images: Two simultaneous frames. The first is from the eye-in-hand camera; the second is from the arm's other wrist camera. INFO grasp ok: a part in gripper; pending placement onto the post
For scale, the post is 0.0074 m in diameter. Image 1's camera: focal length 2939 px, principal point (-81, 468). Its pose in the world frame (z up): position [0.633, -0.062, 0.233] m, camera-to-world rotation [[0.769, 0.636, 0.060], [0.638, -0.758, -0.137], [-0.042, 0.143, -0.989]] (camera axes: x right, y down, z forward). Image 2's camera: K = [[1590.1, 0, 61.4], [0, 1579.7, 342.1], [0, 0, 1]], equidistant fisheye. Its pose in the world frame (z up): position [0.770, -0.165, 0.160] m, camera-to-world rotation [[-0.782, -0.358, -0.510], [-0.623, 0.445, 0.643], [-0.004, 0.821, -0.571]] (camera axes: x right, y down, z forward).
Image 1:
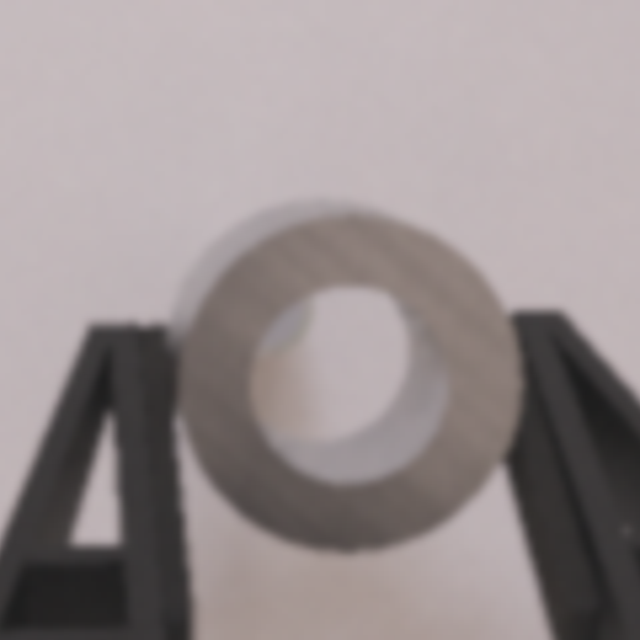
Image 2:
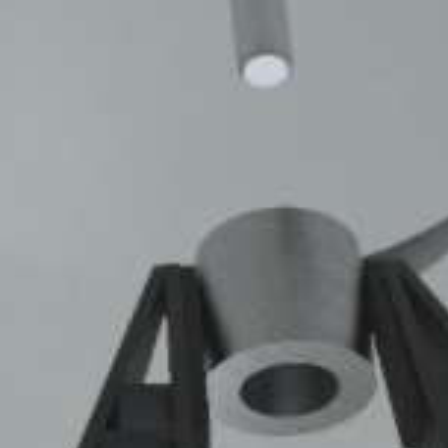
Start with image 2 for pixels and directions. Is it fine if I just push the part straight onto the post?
Yes. It's lined up and straight, so push it straight on.
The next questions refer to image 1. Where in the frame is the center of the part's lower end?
(319, 352)
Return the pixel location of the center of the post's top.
(265, 308)
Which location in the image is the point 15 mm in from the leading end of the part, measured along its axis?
(343, 378)
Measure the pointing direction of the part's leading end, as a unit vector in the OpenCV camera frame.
[0.04, -0.14, 0.99]
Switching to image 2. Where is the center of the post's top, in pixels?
(265, 70)
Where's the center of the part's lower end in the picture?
(277, 257)
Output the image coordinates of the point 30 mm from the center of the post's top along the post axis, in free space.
(285, 251)
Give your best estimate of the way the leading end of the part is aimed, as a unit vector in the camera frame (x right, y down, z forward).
[0.00, -0.82, 0.57]
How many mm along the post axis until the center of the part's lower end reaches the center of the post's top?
31.0 mm
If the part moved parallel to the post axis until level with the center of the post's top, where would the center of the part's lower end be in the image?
(257, 70)
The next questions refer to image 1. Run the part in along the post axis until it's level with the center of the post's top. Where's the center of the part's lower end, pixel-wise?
(280, 308)
